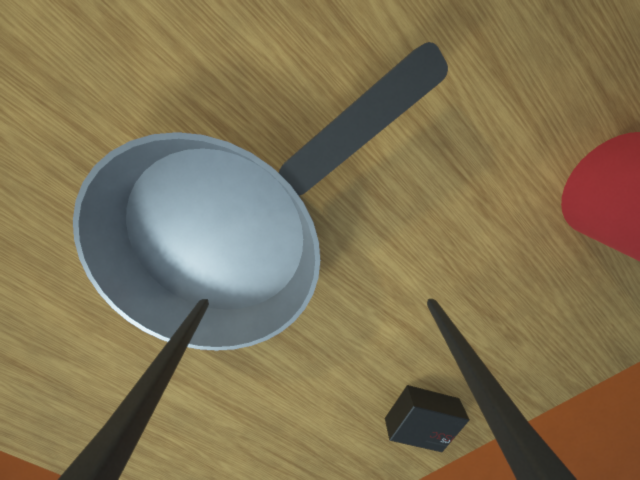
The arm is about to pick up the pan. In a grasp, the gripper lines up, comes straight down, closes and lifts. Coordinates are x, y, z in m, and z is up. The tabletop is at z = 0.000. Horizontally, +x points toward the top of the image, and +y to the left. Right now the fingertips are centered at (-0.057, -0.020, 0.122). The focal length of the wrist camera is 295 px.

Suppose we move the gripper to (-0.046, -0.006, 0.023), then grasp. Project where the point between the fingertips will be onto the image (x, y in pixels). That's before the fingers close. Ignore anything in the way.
(298, 203)

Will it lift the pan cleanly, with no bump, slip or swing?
No

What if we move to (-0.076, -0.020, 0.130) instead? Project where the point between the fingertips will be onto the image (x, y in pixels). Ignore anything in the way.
(318, 352)

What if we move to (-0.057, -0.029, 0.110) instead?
(339, 284)
